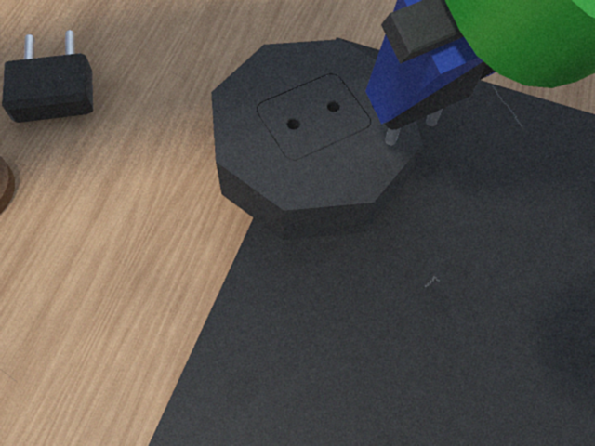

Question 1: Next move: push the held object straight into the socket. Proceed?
No. Move the held object 39 mm left and 5 mm to the far side. Then slide it straight in.
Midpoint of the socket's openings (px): [313, 115]
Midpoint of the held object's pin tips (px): [410, 131]
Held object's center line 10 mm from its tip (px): [416, 116]
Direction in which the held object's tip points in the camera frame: [-0.03, 0.44, 0.90]
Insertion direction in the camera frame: [-0.03, 0.44, 0.90]
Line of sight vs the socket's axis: 37 deg
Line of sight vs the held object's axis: 37 deg
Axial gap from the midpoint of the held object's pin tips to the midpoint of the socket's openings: 8 mm
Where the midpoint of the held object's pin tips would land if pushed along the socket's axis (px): [406, 144]
